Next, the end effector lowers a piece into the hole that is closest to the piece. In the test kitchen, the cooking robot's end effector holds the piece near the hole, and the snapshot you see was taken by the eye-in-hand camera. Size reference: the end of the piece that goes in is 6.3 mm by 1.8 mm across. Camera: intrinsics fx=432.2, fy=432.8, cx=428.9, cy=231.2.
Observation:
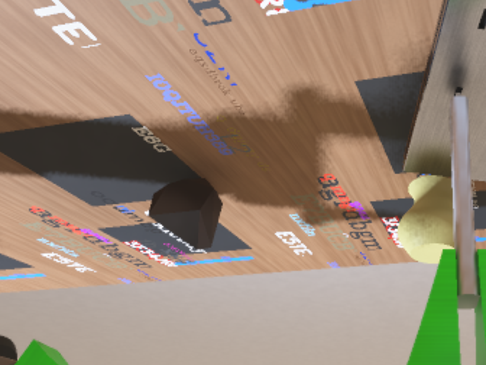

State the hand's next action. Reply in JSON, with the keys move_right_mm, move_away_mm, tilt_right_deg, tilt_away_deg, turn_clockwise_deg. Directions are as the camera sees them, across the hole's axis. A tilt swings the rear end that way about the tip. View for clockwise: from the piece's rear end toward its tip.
{"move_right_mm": 0.0, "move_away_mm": -0.1, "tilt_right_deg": 0, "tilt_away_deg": 0, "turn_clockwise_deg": 11}
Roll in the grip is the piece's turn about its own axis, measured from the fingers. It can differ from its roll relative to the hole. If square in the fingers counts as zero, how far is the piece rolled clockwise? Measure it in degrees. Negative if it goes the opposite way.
1
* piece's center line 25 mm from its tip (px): (460, 153)
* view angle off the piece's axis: 45°
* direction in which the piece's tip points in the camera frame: [0.00, -0.89, 0.46]
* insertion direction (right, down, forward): [0.00, -0.89, 0.46]
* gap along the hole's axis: 2.1 mm
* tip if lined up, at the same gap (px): (457, 98)
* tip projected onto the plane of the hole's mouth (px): (457, 94)
